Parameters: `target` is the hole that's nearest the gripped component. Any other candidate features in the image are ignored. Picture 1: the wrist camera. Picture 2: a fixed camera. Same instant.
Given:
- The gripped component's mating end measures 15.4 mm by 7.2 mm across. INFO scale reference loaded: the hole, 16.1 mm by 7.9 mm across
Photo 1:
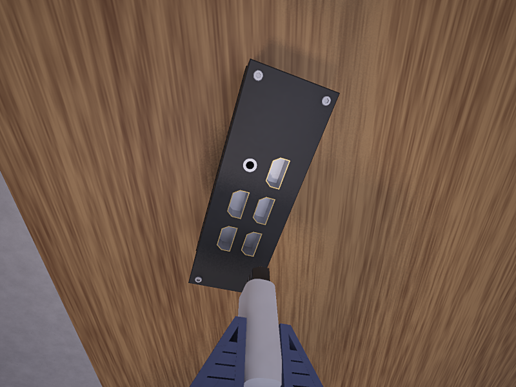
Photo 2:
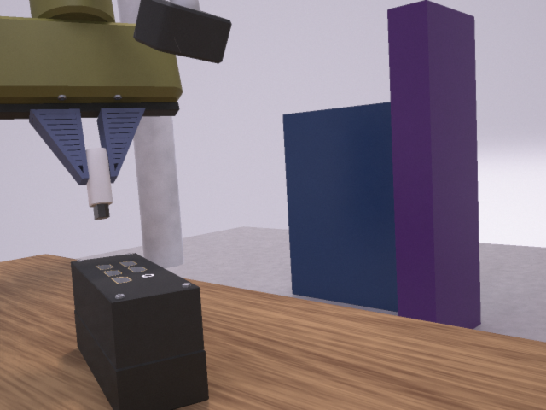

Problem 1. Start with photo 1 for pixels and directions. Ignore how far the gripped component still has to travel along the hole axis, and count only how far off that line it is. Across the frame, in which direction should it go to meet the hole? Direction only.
left
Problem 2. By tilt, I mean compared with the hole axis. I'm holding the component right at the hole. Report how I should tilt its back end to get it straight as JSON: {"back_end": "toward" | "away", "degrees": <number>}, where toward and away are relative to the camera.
{"back_end": "toward", "degrees": 9}
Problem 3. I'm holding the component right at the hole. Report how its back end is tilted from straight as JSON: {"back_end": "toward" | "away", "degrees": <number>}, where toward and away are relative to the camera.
{"back_end": "away", "degrees": 9}
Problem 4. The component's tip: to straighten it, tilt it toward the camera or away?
Away, by 9°.
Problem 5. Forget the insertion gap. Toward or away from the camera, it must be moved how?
Away from the camera
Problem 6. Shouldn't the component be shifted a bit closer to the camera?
No
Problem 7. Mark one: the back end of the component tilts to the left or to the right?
left
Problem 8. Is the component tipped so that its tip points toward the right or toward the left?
Its tip points toward the right.
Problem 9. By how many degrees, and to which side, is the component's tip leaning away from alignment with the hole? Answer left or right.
4 degrees, right
